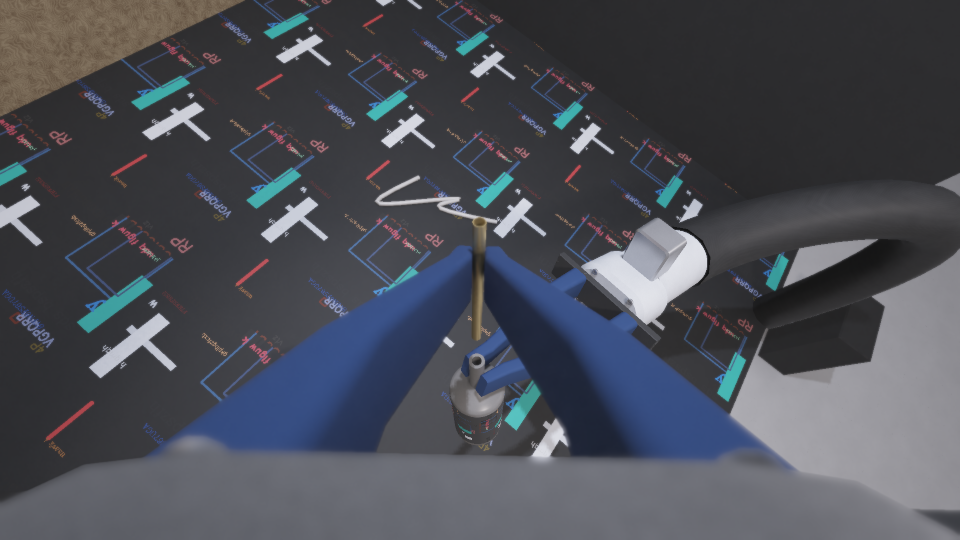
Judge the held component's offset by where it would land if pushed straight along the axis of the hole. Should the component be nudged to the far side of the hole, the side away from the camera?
Yes
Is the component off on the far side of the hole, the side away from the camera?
No
